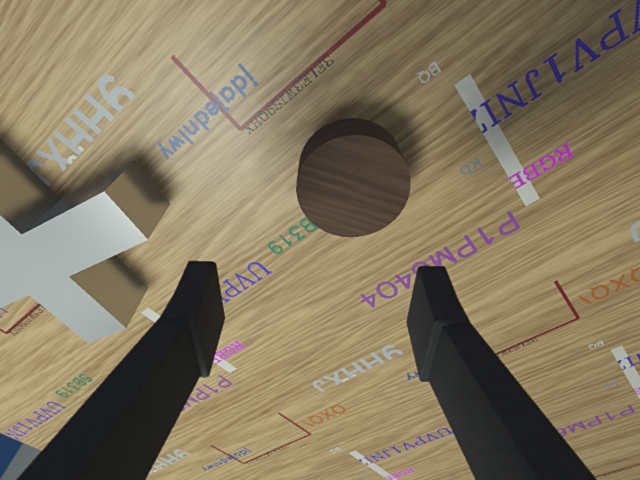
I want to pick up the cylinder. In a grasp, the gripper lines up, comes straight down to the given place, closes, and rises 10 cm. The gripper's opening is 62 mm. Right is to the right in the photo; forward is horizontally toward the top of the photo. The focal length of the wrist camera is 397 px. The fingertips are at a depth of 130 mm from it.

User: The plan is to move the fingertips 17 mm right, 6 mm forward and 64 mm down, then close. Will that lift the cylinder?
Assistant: Yes.

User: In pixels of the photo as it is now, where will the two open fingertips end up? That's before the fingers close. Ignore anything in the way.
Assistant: (287, 184) and (425, 187)

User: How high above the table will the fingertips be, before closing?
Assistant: 13 mm

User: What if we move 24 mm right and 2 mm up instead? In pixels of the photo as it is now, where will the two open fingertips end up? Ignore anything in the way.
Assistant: (293, 295) and (485, 299)
